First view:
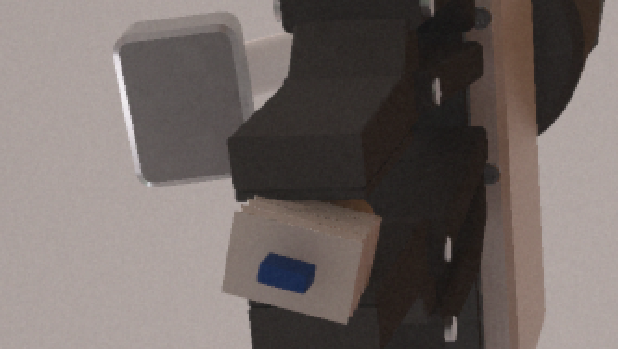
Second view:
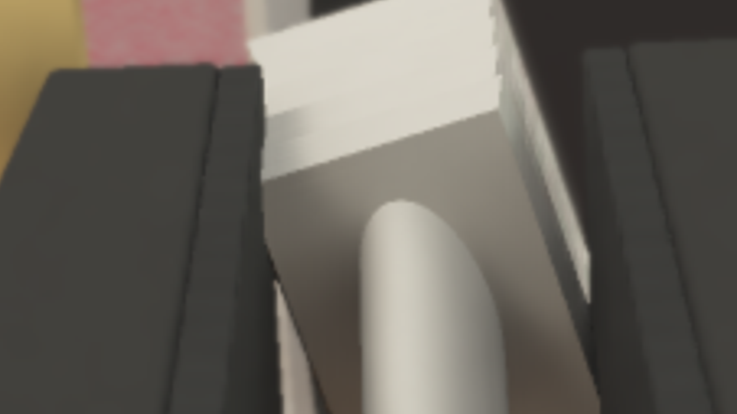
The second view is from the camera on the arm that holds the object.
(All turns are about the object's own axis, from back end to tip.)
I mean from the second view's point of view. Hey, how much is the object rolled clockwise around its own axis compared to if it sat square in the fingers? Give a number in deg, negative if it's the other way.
-16

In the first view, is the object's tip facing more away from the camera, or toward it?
Toward

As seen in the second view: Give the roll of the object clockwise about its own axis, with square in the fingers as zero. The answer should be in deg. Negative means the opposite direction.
-16

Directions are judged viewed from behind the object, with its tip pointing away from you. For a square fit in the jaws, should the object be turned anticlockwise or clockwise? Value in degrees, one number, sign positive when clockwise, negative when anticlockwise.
16

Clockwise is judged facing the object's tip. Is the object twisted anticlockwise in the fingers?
No
